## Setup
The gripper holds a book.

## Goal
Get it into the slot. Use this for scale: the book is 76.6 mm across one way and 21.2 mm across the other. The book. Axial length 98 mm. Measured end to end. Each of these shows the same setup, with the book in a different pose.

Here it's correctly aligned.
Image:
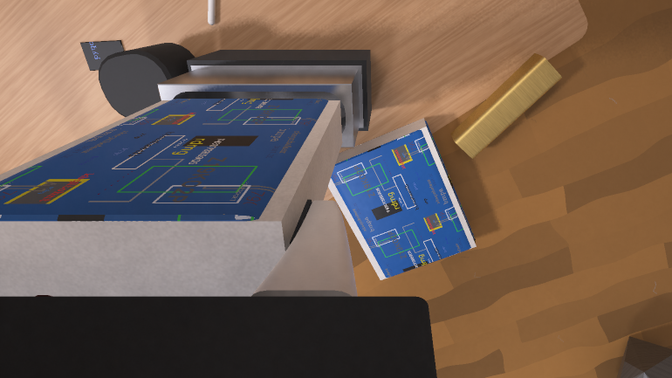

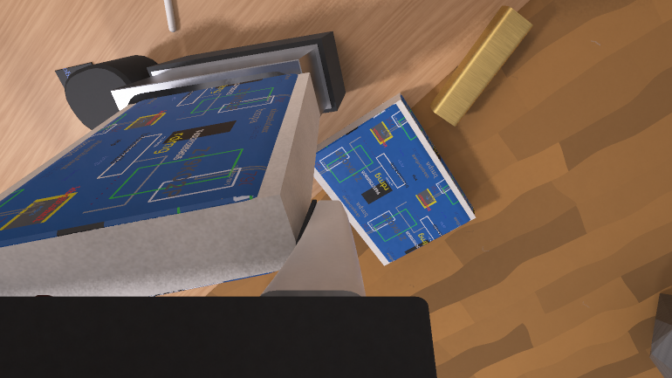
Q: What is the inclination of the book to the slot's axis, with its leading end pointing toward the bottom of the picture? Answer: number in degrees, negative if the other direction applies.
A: -4
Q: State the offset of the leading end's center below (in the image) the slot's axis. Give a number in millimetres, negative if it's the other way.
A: -1.4
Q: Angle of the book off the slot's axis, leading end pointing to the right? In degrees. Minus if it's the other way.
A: -7
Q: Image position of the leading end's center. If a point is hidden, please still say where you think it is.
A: (226, 110)
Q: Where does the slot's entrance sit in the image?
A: (214, 108)
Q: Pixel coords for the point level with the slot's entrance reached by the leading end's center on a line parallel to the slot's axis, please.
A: (233, 105)
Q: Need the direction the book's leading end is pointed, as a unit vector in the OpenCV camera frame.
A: [-0.12, -0.47, 0.88]

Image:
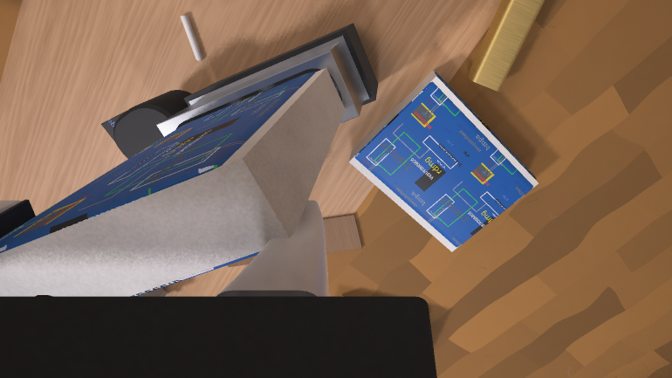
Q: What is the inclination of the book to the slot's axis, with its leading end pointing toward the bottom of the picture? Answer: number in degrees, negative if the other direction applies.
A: 0
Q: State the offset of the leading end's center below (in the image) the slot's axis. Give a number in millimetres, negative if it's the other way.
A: -0.1
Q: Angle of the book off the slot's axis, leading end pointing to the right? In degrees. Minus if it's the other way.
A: 0
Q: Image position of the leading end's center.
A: (256, 121)
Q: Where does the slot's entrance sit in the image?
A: (256, 120)
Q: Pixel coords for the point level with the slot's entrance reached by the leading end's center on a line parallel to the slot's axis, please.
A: (257, 120)
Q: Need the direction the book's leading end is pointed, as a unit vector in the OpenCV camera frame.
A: [0.01, -0.41, 0.91]

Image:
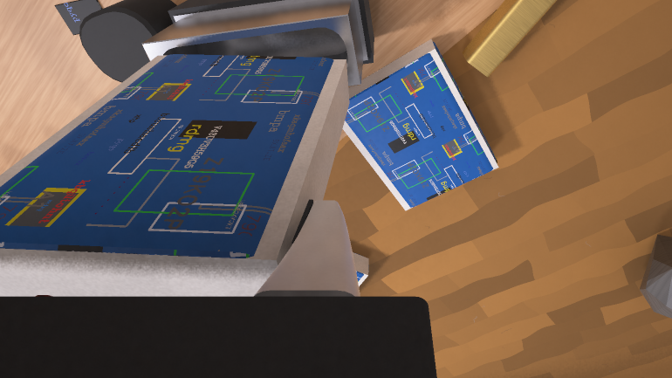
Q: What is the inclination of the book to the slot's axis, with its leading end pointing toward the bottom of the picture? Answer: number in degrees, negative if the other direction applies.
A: -3
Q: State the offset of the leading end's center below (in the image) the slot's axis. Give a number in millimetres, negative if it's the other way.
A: 3.2
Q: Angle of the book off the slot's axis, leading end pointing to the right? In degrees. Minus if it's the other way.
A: 4
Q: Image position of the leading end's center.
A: (255, 79)
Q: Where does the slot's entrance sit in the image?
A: (255, 65)
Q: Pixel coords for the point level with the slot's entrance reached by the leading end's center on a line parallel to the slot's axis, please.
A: (260, 72)
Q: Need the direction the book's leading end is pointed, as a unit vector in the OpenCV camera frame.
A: [0.05, -0.62, 0.78]

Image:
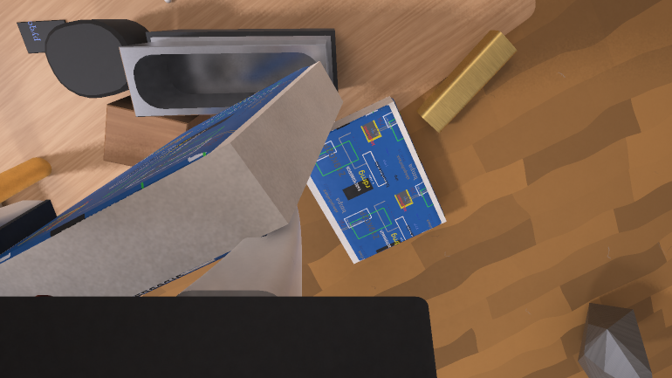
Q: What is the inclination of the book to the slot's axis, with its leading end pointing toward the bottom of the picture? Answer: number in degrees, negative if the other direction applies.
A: -3
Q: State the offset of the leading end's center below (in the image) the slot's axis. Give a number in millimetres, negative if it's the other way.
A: 16.3
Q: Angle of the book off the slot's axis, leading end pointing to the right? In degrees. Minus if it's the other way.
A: 8
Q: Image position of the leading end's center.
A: (256, 122)
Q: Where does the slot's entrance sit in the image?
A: (230, 80)
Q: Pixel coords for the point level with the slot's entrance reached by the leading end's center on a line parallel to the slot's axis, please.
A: (260, 116)
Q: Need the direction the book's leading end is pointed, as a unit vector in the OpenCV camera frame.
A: [0.00, -0.41, 0.91]
